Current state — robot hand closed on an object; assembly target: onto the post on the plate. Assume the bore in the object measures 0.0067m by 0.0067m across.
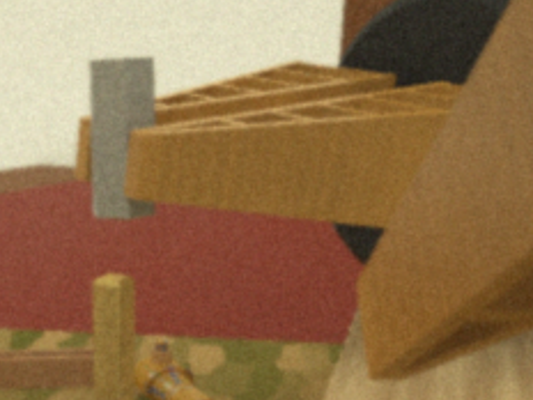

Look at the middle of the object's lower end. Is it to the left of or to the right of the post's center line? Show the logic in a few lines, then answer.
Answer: Leading end at [123, 214], post at [113, 277]
Gap along the axis ≈ 11.8 mm
Pushed straight on, it lands at [123, 272]
Its miss has a component of 10.3 px to the right
Scale that way ≈ 4.95 px/mm
Offset = 10.3 / 4.95 = 2.1 mm
So: Right

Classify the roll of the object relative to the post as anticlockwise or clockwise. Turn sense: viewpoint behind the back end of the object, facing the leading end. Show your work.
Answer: Across its leading end, its midline runs from [98, 218] to [148, 210]
Matched to the post, that would run from [108, 219] to [139, 209]
So it's rolled about 24° clockwise
So: Clockwise

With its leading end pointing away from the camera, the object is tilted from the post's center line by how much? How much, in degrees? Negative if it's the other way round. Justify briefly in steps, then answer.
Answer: If it were straight, the object would be seen about 80° from end-on
It's seen about 81° from end-on
Its back end leans 81 - 80 = 1° further from the camera, so its leading end points nearer to the camera
So: -1
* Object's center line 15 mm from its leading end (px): [122, 137]
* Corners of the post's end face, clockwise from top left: [95, 278], [108, 273], [131, 275], [118, 281]
